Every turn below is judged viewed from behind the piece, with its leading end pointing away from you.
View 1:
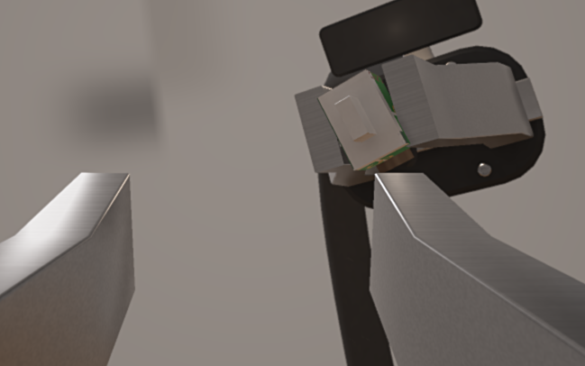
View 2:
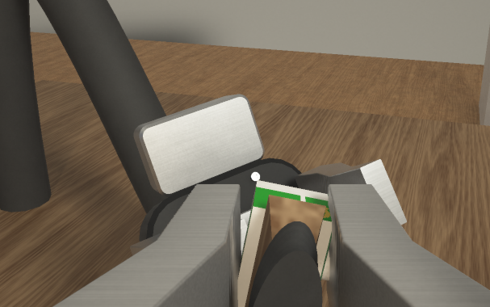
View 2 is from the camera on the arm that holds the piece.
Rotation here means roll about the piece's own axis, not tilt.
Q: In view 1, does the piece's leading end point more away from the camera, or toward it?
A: Toward

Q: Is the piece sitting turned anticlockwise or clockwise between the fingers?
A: Clockwise
